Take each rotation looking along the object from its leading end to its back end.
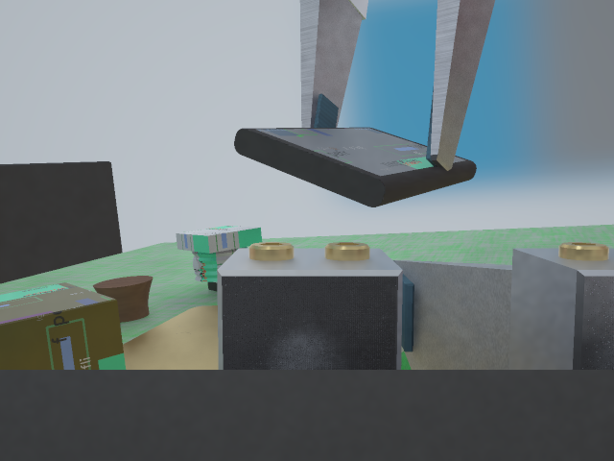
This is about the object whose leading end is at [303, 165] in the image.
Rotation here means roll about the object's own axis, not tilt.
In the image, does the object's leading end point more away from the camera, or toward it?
Toward

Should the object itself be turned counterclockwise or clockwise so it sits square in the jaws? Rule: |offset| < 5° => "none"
Counterclockwise
